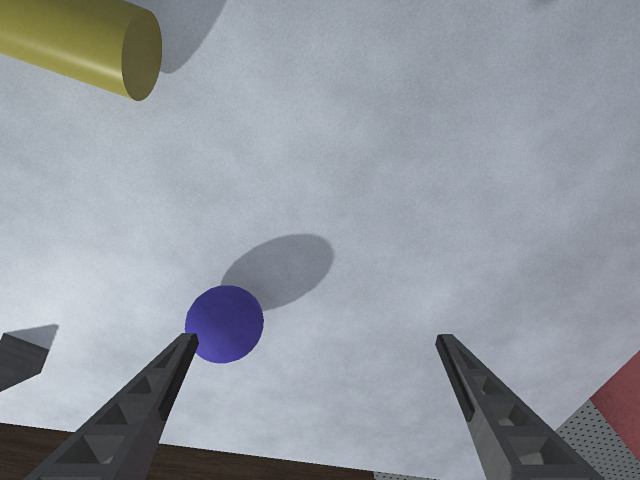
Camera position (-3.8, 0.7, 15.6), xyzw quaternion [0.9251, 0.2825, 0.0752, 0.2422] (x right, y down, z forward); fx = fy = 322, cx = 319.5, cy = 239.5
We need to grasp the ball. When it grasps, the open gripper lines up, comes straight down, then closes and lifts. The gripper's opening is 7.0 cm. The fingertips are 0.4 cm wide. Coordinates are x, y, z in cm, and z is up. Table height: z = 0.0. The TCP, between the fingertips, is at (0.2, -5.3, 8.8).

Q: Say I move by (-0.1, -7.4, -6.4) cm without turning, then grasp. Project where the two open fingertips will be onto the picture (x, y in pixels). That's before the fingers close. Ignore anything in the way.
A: (179, 329) and (304, 330)

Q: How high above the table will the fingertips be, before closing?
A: 2.4 cm

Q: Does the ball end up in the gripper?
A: Yes.
